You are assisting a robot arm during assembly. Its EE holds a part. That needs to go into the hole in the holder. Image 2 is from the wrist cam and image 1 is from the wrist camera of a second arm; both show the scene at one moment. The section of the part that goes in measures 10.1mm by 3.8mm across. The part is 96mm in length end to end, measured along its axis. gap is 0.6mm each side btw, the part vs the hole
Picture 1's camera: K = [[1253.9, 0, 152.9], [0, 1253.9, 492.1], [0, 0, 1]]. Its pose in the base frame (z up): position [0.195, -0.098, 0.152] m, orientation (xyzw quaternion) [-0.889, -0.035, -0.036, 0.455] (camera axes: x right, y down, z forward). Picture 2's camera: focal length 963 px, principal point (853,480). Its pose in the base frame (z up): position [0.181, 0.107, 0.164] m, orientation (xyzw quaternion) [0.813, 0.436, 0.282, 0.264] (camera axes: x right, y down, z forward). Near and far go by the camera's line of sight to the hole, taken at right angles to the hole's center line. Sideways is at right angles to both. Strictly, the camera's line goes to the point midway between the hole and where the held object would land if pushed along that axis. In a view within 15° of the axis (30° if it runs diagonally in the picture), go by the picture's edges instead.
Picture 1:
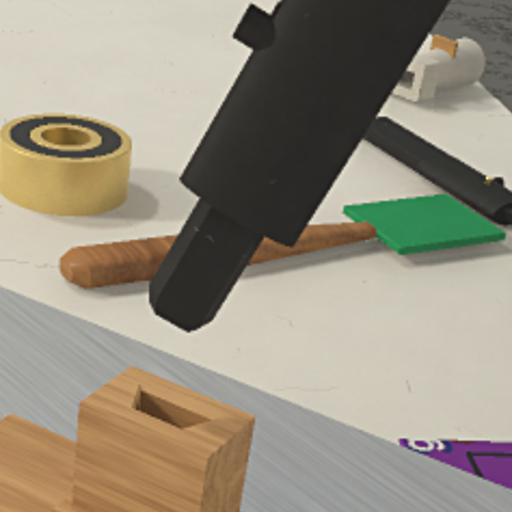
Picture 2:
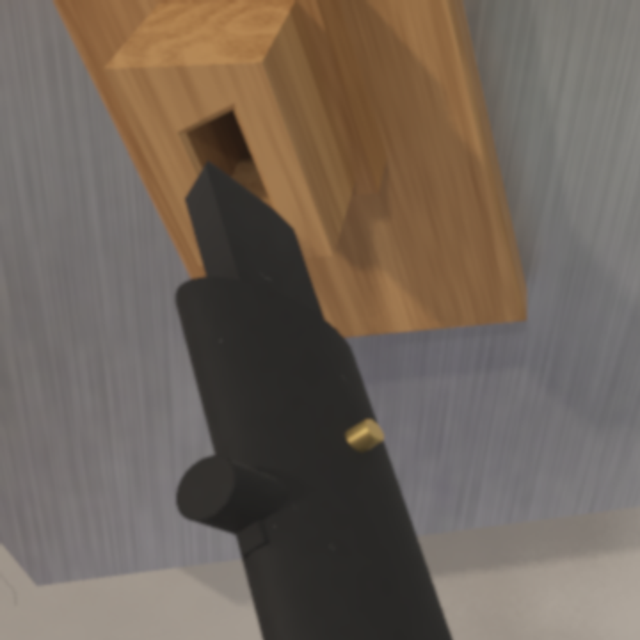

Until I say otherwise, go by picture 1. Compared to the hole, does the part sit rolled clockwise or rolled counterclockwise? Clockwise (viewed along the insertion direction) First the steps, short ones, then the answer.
Across its tip, its midline runs from (148,306) to (195,333)
Matched to the hole, that would run from (151,303) to (192,336)
So it's rolled about 24° counterclockwise
Answer: Counterclockwise

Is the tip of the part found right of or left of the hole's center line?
Left

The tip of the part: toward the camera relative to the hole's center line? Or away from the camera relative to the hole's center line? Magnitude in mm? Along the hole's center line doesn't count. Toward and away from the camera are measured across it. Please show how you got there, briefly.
Picture 1: tip at (172,319), hole at (167,409)
Picture 2: tip at (229,194), hole at (228,170)
Let g be the gap along the axis, d the offset away from picture 1's camera, and s the offset to the right in picture 1
s ≈ -0.9 mm
In picture 1 it looks 12.2 mm out along the axis: 0.85 g + 0.53 d = 12.2
In picture 2 it looks 1.9 mm out along the axis: 0.5 g - 0.8 d + 0.33 s = 1.9
Solving: g = 11.6 mm, d = 4.5 mm
Answer: Away, 4.5 mm

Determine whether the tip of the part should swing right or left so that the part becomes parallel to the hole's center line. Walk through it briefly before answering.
Tip at (172,319)
30 mm back along its center line: (289,126)
If it were straight, that would be at (198,103)
The difference has a component of 94.4 px right
At about 8.06 px/mm, that's 94.4 / 8.06 = 11.7 mm
Its tail end leans asin(11.7 / 30) = 23° that way, so its tip points left
Answer: Right

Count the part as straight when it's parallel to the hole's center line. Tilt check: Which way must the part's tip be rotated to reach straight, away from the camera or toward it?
The tip must be rotated 6° away from the camera.

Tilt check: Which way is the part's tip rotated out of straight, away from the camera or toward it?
The tip is rotated 6° toward the camera.
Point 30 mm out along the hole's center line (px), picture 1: (192,206)
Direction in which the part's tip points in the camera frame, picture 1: [-0.48, 0.75, 0.46]
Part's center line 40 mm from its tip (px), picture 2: (341,557)
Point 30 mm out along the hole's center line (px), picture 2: (142,340)
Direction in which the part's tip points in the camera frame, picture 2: [-0.46, -0.80, 0.39]
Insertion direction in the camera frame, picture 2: [-0.23, -0.68, 0.70]
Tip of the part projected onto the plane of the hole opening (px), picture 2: (255,140)
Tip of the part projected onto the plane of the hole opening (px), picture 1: (163,391)

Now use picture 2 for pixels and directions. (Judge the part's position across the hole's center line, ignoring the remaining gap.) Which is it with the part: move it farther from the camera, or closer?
Move it farther from the camera, 4.5 mm.

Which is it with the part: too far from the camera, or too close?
Too close to the camera, 4.5 mm.
